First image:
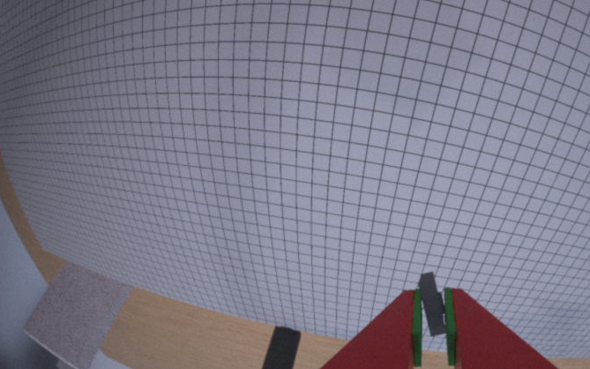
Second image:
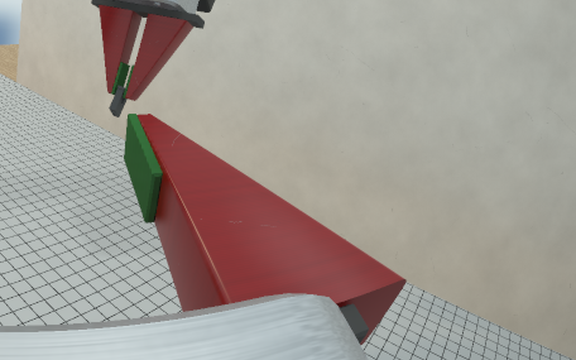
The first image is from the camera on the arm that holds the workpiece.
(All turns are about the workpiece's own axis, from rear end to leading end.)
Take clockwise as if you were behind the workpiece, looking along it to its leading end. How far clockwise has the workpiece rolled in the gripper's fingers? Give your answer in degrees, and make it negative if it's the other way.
-11
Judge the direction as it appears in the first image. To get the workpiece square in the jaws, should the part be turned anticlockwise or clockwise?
Clockwise
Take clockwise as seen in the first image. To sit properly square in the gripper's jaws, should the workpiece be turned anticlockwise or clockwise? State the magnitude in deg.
Clockwise, 11 degrees
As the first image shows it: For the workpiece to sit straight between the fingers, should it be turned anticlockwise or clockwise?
Clockwise
